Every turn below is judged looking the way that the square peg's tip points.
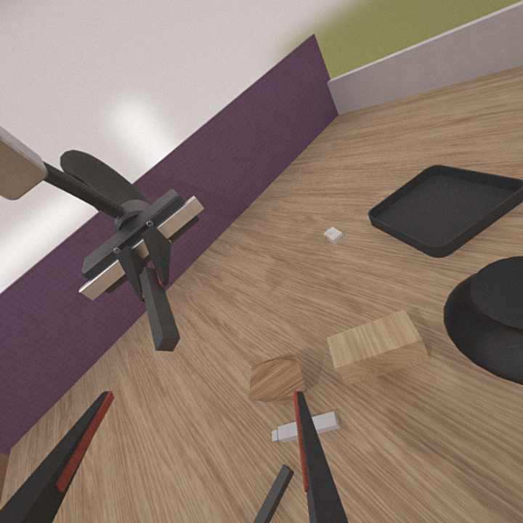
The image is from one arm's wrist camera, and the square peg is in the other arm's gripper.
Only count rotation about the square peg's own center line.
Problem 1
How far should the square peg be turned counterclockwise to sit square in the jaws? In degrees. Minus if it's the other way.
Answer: 26

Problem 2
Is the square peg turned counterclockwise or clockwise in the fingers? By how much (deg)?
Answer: Clockwise, 26°
